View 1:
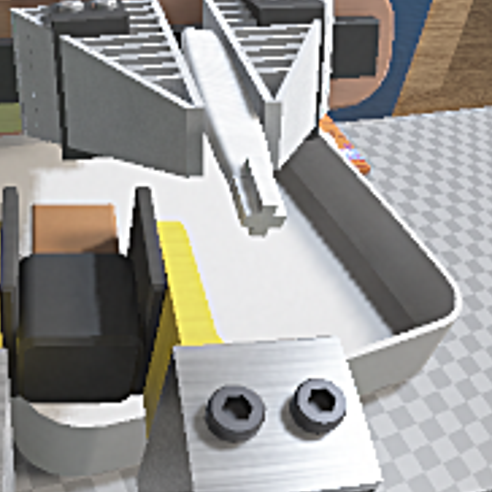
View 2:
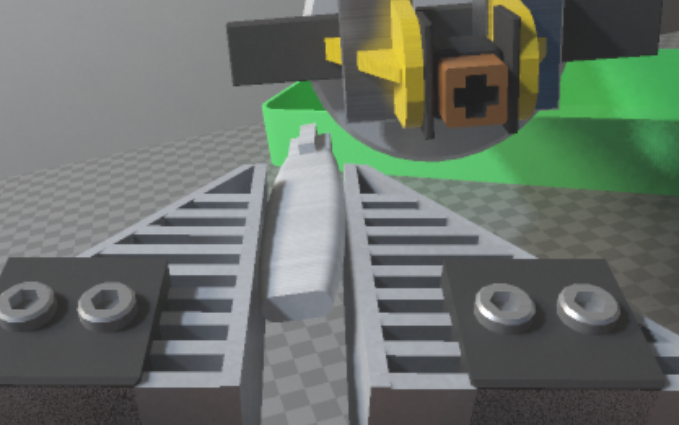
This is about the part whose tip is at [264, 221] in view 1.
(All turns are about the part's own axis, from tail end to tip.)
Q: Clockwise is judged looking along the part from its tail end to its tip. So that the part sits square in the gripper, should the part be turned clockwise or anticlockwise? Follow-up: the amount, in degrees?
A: Clockwise, 10 deg
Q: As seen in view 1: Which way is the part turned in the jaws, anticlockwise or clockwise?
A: Clockwise
